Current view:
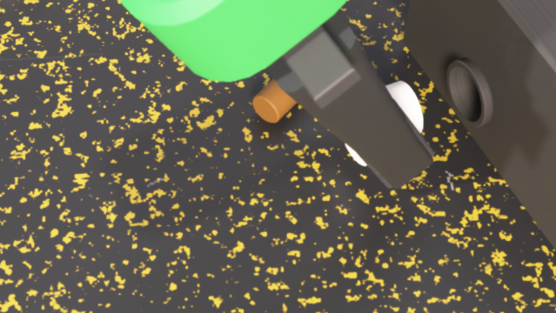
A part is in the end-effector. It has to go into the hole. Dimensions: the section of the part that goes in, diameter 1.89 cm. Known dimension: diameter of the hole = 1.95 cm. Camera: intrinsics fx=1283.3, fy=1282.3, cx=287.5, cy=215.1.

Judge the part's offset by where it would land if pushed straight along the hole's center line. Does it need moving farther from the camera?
No.

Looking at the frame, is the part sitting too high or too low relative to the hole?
Too high

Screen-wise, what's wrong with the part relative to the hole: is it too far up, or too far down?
It's too far up on the screen.
